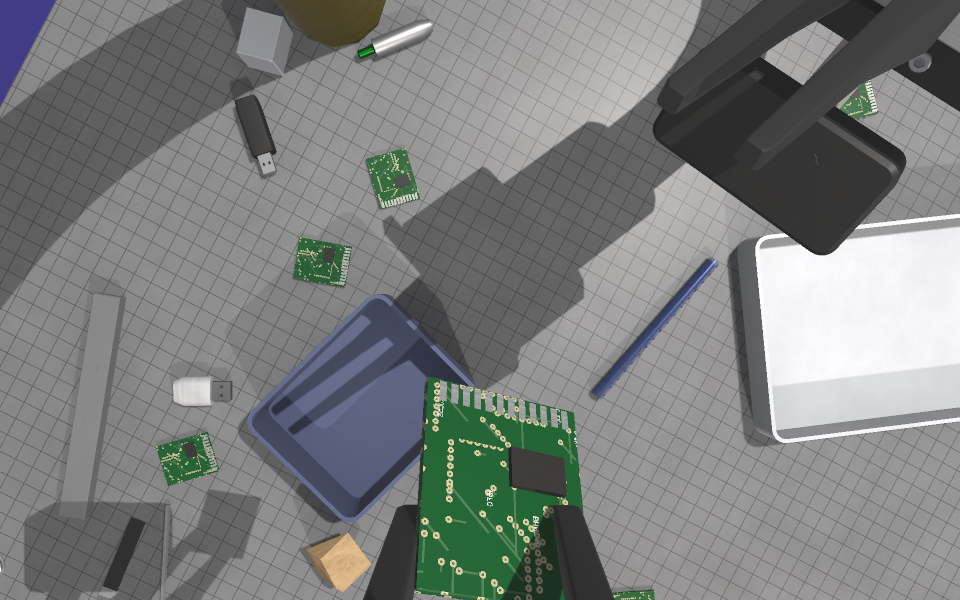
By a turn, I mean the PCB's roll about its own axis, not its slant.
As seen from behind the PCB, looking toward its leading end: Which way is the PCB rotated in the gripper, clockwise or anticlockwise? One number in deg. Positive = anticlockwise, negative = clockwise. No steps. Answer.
-25

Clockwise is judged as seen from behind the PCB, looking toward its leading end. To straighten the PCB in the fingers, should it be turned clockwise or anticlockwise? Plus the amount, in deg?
anticlockwise, 25 degrees
